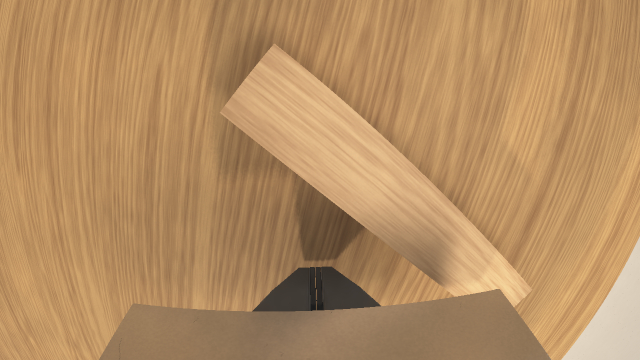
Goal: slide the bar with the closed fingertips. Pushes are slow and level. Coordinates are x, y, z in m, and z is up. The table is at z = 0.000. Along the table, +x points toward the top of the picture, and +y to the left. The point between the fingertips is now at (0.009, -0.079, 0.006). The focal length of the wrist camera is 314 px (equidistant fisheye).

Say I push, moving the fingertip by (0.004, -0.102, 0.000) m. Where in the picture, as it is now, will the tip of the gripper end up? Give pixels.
(511, 252)

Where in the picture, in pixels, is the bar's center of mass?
(410, 208)

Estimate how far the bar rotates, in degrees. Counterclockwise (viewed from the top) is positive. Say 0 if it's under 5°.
24
